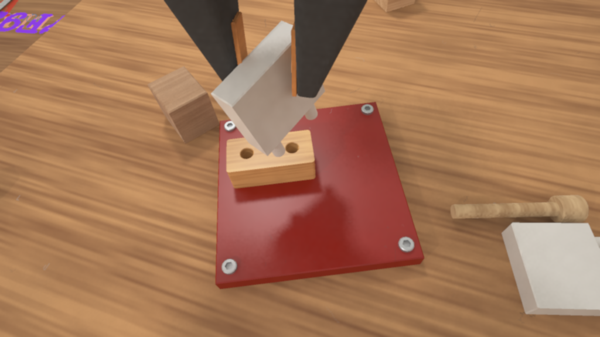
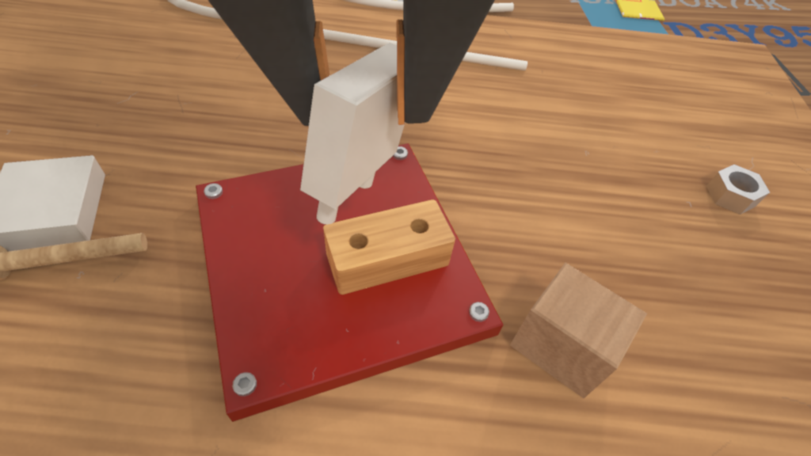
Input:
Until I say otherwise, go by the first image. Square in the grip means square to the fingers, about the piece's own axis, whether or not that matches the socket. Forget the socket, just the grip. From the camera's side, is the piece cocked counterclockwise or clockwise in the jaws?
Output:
clockwise
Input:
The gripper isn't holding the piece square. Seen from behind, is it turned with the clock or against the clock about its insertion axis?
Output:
It's turned with the clock.
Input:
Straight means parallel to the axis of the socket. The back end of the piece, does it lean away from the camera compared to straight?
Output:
No
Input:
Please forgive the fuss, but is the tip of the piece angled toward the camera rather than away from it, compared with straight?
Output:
No
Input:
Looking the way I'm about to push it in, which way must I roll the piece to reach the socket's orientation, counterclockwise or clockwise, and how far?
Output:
Clockwise, 42°.
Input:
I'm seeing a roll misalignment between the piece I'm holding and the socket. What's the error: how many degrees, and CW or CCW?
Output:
42° CCW
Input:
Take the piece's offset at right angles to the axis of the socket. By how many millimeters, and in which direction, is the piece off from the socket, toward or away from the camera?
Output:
4.7 mm toward the camera
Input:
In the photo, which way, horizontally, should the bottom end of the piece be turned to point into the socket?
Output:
Left
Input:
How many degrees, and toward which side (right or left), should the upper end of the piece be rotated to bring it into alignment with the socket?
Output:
13° to the right
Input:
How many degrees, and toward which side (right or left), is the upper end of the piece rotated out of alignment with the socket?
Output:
13° to the left
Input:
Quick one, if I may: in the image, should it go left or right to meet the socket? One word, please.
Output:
left
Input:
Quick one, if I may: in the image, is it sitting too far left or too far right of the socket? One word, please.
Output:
right
